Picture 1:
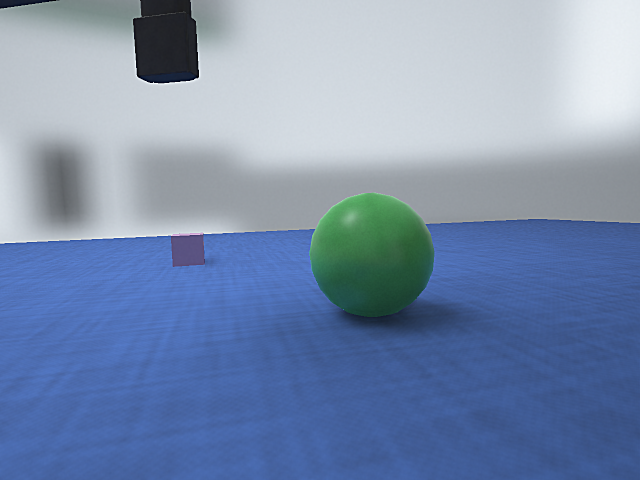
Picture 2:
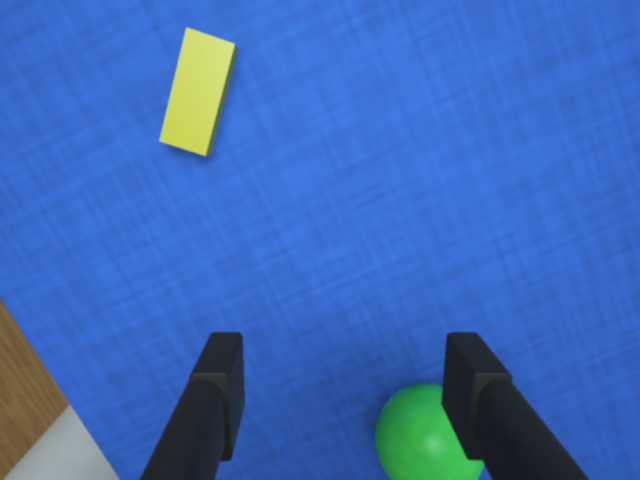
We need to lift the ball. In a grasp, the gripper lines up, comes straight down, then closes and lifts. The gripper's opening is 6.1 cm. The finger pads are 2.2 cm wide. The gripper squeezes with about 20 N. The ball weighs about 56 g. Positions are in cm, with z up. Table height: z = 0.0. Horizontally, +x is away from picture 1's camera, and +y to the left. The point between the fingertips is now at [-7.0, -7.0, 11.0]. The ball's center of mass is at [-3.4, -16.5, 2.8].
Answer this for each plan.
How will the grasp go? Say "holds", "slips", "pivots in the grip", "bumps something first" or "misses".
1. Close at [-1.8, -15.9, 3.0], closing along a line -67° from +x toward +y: holds
